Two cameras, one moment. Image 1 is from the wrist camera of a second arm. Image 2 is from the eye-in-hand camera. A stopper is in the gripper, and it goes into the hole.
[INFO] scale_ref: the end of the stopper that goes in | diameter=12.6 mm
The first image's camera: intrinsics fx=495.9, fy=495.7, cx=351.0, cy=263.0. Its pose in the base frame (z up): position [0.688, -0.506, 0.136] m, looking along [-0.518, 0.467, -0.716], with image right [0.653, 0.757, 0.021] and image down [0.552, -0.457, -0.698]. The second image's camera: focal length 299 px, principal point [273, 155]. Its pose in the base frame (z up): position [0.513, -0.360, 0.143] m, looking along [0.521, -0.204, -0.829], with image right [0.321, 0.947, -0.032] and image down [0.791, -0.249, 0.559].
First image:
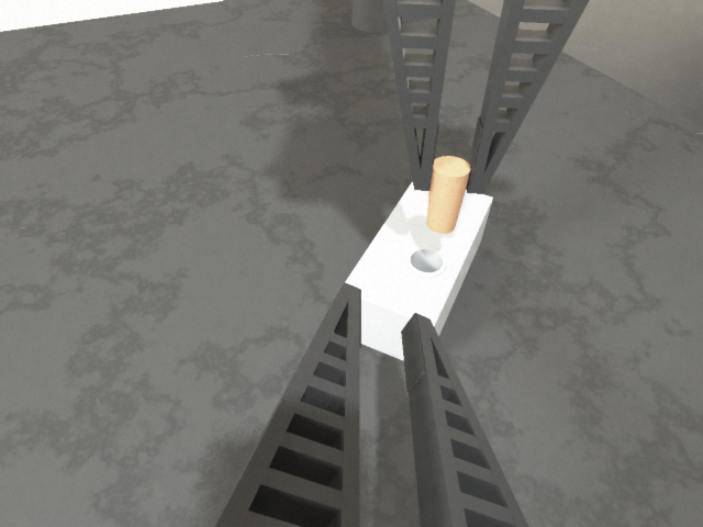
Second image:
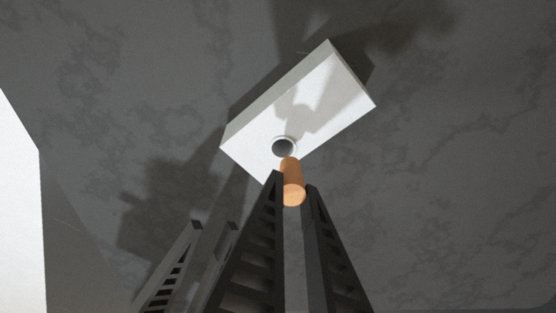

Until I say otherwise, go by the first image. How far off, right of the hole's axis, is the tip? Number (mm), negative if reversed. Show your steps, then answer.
Tip at [440, 224], hole at [426, 260]
Gap along the axis ≈ 17.4 mm
Pushed straight in, it lands at [434, 256]
Its miss has a component of 6.9 px right
Scale that way ≈ 2.5 px/mm
Offset = 6.9 / 2.5 = 2.8 mm
Answer: 2.8
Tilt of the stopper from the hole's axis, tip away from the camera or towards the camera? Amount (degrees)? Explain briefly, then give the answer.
If it were straight, the stopper would be seen about 50° from end-on
It's seen about 52° from end-on
Its rear end leans 52 - 50 = 2° away from the camera, so its tip points towards the camera
Answer: 2° towards
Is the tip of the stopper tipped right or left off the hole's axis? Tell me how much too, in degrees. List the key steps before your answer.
Tip at [440, 224]
20 mm back along its center line: [448, 180]
If it were straight, that would be at [449, 181]
The difference has a component of 0.9 px left
At about 2.87 px/mm, that's 0.9 / 2.87 = 0.3 mm
Its rear end leans asin(0.3 / 20) = 1° that way, so its tip points right
Answer: 1° right
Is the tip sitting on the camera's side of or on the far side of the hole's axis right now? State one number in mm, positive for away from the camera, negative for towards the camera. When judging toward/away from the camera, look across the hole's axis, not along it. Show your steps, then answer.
The first image: tip at [440, 224], hole at [426, 260]
The second image: tip at [290, 164], hole at [282, 148]
Let g be the gap along the axis, d the offset away from the first image's camera, and s the offset to the right in the first image
s ≈ 2.8 mm
In the first image it looks 14.4 mm out along the axis: 0.71 g + 0.7 d - 0.01 s = 14.4
In the second image it looks 8.7 mm out along the axis: 0.54 g - 0.68 d + 0.5 s = 8.7
Solving: g = 17.3 mm, d = 3.0 mm
Answer: 3.0
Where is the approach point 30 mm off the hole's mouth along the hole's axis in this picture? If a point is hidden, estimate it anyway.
[437, 202]
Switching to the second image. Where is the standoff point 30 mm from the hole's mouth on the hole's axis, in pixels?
[282, 180]
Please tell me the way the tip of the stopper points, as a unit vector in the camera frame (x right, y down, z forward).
[0.02, -0.52, 0.85]
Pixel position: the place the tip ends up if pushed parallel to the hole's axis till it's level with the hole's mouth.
[289, 147]
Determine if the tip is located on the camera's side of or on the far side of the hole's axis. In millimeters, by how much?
0.7 mm to the camera's side
